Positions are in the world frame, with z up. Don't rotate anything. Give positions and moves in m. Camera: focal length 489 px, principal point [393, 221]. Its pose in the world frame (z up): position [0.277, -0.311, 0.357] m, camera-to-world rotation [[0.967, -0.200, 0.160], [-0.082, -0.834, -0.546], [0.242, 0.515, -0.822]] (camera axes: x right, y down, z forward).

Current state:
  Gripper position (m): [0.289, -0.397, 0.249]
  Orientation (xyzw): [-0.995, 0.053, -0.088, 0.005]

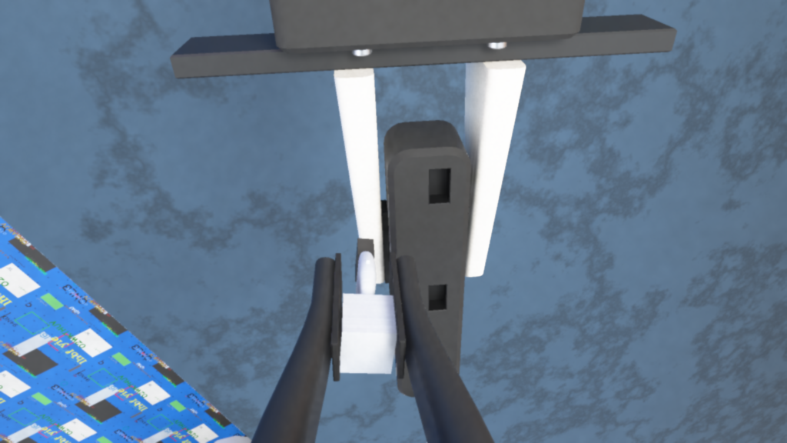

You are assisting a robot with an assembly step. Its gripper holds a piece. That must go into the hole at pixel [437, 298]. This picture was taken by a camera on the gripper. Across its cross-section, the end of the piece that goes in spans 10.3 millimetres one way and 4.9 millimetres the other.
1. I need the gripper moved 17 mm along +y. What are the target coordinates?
[0.289, -0.380, 0.249]

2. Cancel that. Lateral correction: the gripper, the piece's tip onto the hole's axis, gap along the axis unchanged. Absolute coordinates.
[0.311, -0.421, 0.253]
